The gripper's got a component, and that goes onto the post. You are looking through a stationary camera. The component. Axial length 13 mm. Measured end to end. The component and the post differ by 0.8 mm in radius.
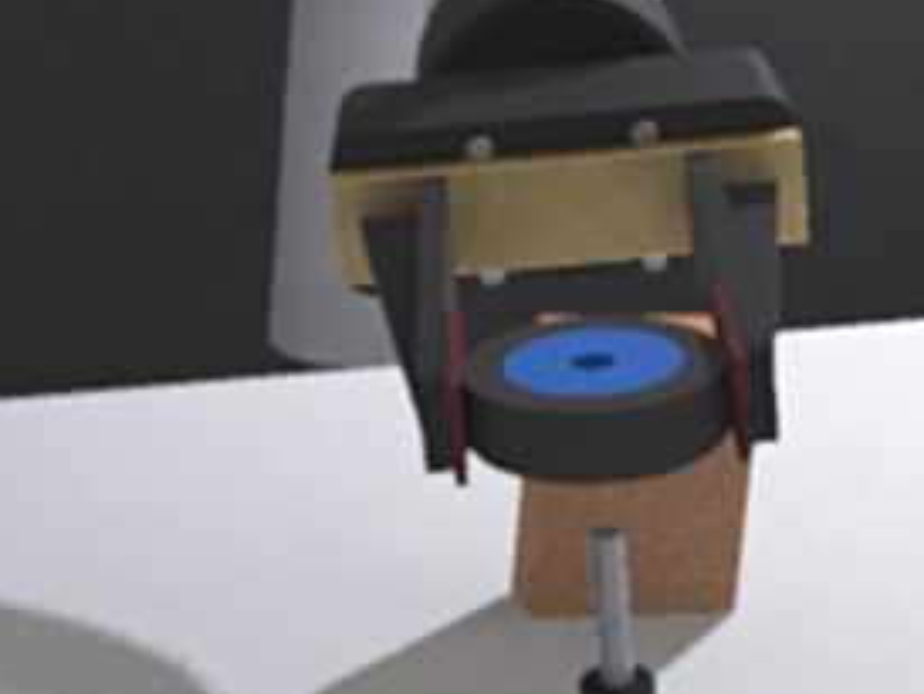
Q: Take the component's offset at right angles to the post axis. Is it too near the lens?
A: Yes
